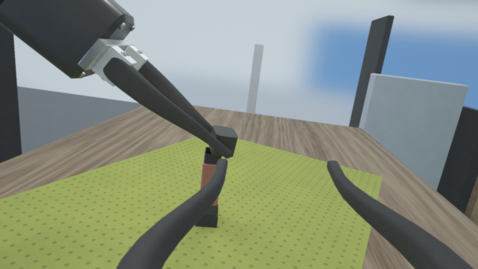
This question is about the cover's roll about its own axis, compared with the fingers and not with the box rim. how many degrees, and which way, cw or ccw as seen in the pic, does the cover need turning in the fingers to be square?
7° cw

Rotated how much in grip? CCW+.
+7°

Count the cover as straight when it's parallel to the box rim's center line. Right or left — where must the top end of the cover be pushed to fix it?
It must be pushed to the left.

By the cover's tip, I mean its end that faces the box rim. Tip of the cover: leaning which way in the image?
Left

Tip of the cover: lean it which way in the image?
Right

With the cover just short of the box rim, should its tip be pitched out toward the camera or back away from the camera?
Out toward the camera

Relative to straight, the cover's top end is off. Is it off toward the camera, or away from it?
toward

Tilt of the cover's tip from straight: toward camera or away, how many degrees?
Away, 4°

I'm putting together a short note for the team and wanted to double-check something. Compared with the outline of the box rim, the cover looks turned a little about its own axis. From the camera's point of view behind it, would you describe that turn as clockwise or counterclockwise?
Counterclockwise

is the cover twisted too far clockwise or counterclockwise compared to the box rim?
counterclockwise

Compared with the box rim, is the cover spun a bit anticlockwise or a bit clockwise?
anticlockwise

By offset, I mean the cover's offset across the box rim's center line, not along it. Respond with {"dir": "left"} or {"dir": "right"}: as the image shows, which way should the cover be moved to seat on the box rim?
{"dir": "left"}

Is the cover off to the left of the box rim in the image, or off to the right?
It's off to the right.
